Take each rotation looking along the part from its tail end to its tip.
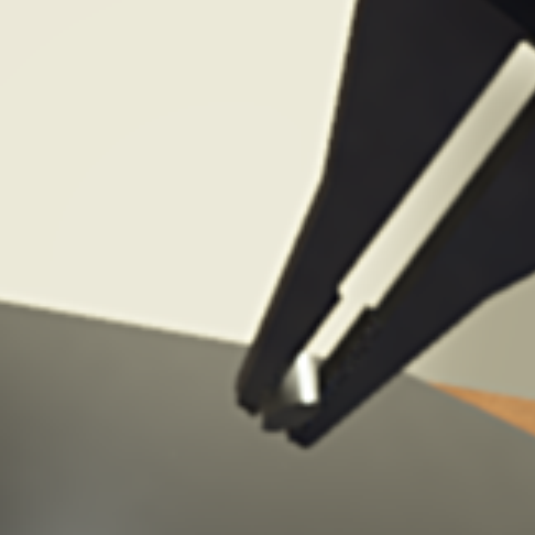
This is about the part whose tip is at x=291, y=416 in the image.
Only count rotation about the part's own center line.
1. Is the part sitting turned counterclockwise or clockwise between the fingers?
Counterclockwise
